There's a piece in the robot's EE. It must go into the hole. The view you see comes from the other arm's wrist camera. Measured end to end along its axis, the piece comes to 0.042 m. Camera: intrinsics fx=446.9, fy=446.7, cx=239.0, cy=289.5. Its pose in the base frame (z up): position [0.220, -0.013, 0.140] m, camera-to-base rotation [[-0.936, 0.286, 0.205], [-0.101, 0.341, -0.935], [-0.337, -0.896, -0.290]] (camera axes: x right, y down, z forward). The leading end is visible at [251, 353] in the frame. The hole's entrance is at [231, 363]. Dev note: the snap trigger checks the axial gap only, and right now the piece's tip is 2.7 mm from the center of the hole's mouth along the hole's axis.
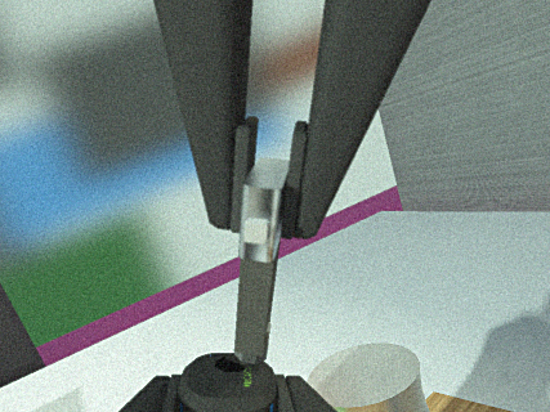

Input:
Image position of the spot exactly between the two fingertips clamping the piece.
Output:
[264, 224]
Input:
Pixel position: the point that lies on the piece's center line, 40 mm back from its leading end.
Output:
[268, 182]
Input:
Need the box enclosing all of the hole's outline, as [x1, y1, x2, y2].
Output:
[214, 355, 248, 372]
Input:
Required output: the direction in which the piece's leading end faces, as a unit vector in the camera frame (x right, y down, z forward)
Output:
[-0.07, 0.87, 0.49]
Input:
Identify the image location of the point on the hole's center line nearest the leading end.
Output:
[231, 353]
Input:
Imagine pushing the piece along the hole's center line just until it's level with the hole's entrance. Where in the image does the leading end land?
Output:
[251, 364]
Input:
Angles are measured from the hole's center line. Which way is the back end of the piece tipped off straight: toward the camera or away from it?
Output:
The back end is tipped toward the camera.
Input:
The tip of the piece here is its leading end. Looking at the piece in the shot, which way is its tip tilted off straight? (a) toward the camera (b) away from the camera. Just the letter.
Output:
b
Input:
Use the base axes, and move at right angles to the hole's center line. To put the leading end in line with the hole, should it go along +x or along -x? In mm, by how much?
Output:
+x, 4.2 mm
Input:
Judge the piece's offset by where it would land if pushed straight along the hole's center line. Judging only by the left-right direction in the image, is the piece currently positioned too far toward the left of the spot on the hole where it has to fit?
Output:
No
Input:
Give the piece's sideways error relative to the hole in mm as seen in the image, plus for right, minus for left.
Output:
+4.5 mm
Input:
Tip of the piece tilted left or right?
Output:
Left
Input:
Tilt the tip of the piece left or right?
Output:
Right
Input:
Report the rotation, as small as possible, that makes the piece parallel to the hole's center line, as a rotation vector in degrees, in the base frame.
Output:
[9, 4, 3]
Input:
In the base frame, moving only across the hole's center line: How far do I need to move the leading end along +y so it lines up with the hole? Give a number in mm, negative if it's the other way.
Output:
0.2
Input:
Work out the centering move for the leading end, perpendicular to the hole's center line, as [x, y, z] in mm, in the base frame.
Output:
[4.2, 0.2, 1.6]
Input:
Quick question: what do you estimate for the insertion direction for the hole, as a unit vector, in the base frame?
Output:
[0.35, 0.00, -0.94]
